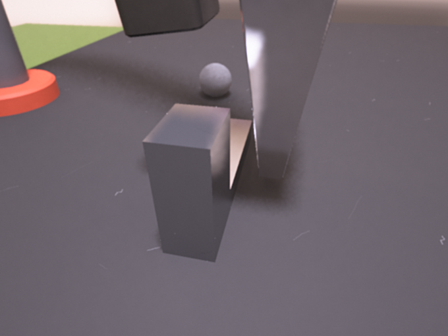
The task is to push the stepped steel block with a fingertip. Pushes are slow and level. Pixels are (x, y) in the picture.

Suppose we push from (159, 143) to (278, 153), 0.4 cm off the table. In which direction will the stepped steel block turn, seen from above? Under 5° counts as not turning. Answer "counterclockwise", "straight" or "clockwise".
clockwise

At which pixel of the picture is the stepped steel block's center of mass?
(208, 171)

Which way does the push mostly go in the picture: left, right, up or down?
right
